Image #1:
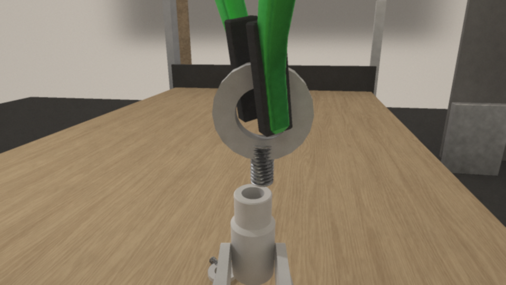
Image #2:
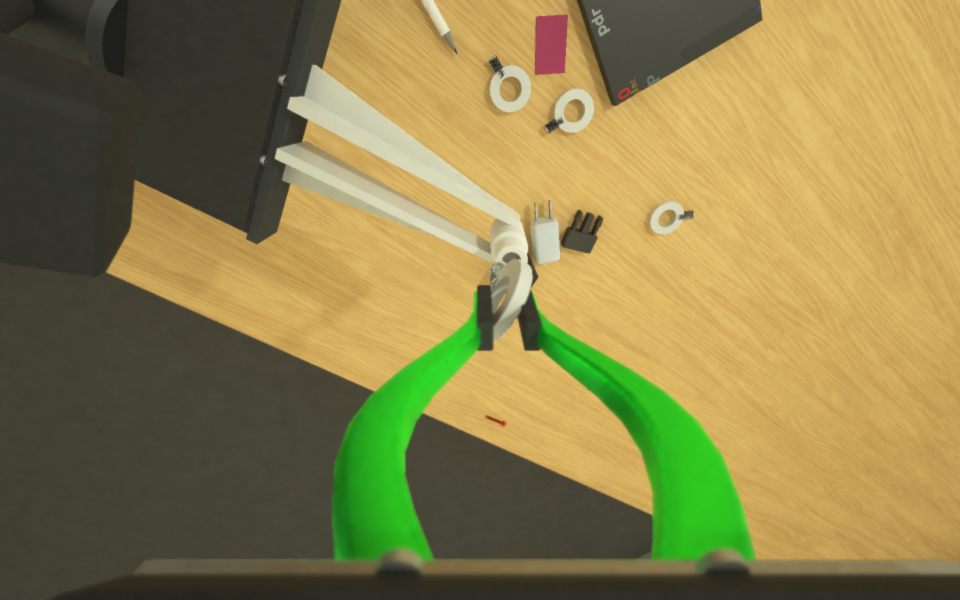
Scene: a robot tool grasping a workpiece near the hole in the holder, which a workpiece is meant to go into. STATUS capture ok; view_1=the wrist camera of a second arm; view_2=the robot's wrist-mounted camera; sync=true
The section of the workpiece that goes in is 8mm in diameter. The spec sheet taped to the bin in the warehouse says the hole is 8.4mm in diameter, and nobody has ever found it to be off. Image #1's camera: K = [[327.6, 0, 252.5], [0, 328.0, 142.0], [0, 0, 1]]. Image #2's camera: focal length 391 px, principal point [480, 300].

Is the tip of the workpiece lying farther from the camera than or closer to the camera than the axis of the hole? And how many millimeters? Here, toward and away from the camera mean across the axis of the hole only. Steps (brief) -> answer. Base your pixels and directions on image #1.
Image #1: tip at [262, 181], hole at [253, 192]
Image #2: tip at [499, 269], hole at [511, 261]
Let g be the gap along the axis, d the offset away from image #1's camera, and s the offset to the right in image #1
s ≈ 3.1 mm
In image #1 it looks 3.8 mm out along the axis: 0.85 g + 0.53 d - 0.01 s = 3.8
In image #2 it looks -5.5 mm across the axis (right is positive): 0.77 d - 0.64 s = -5.5
Solving: g = 7.4 mm, d = -4.6 mm
So: 4.6 mm closer

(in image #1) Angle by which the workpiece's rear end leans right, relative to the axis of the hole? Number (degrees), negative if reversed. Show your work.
Tip at [262, 181]
10 mm back along its center line: [262, 155]
If it were straight, that would be at [262, 155]
The difference has a component of 0.0 px left
At about 3.05 px/mm, that's 0.0 / 3.05 = 0.0 mm
Its rear end leans asin(0.0 / 10) = 0° that way
So: 0

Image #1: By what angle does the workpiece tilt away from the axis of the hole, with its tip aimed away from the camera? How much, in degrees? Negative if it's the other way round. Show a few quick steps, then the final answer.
If it were straight, the workpiece would be seen about 60° from end-on
It's seen about 60° from end-on
Its rear end leans 60 - 60 = 0°
So: 0
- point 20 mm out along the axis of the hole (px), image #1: [253, 142]
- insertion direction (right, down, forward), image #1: [0.00, 0.92, 0.39]
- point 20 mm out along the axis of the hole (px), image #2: [515, 283]
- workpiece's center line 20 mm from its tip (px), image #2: [501, 293]
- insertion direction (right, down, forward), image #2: [0.00, -0.51, 0.86]
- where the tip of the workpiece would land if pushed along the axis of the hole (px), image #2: [498, 262]
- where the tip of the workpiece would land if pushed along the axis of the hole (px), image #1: [261, 200]
